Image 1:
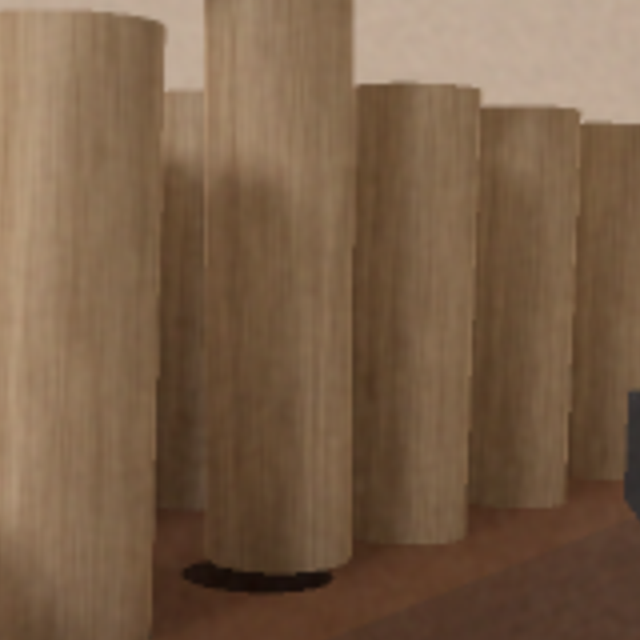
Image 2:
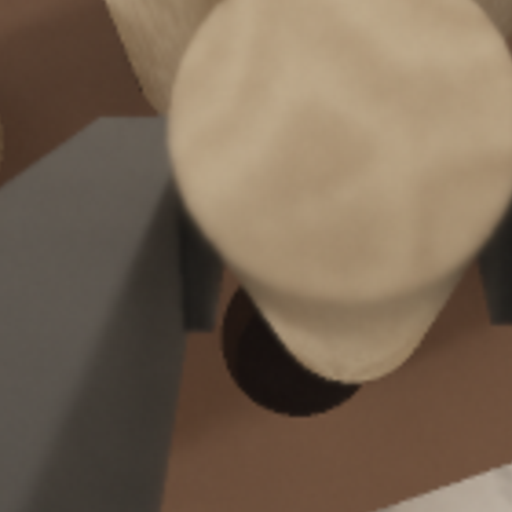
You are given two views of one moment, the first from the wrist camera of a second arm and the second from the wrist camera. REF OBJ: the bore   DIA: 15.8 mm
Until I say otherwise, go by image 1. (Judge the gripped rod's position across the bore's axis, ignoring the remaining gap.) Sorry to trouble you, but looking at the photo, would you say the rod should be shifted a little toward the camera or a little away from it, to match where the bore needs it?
toward
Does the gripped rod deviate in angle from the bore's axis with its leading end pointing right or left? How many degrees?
1.5° right
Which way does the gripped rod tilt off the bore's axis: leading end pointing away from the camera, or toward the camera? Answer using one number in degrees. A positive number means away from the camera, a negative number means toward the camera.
1.4
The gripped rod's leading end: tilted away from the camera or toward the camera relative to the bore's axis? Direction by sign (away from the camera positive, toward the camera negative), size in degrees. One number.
1.4
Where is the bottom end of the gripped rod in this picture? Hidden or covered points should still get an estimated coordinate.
(278, 555)
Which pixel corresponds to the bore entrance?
(257, 574)
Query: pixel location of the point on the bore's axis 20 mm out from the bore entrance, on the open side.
(263, 382)
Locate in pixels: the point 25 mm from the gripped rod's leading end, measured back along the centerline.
(278, 323)
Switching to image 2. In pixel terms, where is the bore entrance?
(299, 335)
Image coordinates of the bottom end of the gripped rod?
(351, 302)
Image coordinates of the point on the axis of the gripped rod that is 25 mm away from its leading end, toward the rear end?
(351, 279)
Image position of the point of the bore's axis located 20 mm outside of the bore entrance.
(301, 321)
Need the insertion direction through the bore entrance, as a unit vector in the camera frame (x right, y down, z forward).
[-0.04, 0.25, 0.97]
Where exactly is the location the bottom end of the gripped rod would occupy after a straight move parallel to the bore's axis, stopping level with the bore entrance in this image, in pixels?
(351, 303)
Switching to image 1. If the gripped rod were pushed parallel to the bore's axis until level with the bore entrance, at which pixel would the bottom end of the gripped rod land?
(277, 563)
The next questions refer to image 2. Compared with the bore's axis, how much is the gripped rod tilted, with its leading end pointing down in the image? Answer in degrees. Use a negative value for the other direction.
-0.2
